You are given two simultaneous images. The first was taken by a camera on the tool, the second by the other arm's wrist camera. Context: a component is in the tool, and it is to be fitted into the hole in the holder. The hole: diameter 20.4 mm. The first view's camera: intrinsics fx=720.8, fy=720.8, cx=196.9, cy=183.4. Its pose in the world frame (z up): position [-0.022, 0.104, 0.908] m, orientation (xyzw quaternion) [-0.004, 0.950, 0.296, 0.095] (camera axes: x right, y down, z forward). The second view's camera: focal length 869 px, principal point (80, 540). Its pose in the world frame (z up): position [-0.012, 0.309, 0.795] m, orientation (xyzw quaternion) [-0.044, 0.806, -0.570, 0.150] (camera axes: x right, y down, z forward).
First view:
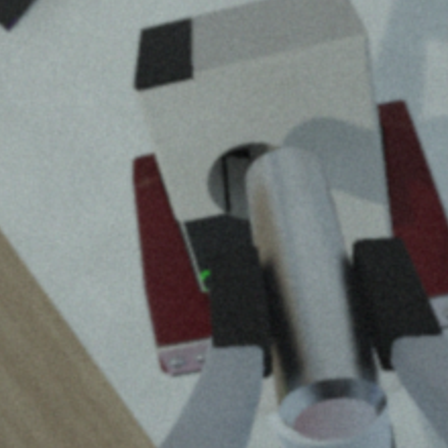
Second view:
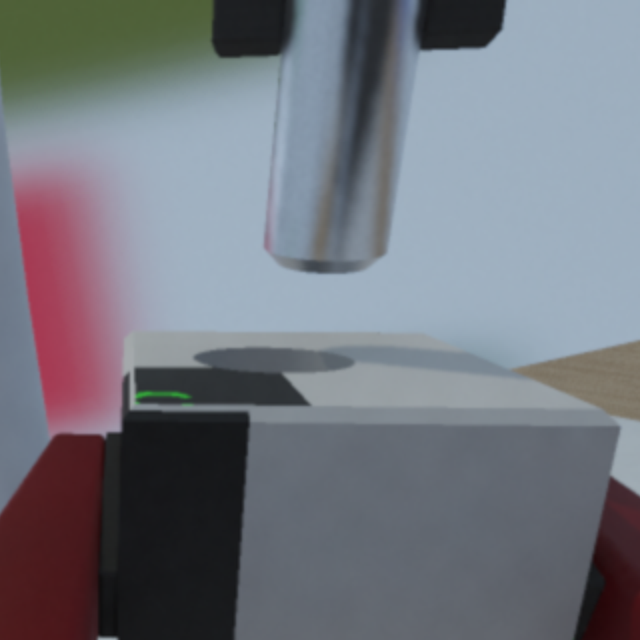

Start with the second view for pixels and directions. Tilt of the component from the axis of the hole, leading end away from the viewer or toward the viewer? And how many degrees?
8.5° away
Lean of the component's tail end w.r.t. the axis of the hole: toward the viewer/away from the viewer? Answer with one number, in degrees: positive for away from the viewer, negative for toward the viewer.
-8.5
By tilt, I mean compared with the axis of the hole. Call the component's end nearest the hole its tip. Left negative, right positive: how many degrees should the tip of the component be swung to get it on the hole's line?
1.5°
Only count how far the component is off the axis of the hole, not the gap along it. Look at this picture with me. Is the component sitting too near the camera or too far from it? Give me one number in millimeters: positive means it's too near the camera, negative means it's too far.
-10 mm
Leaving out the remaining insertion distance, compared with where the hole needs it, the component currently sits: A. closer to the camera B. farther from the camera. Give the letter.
B
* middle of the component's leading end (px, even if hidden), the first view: (284, 172)
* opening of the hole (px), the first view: (253, 182)
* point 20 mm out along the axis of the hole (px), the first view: (261, 239)
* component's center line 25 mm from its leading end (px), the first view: (303, 268)
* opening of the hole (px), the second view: (272, 359)
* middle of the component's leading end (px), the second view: (322, 263)
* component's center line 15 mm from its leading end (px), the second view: (338, 139)
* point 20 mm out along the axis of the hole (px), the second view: (285, 191)
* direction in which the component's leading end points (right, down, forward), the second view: [0.01, 0.87, 0.49]
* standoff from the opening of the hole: 11 mm
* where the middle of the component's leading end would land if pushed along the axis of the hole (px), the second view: (314, 349)
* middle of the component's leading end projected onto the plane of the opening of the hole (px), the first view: (278, 142)
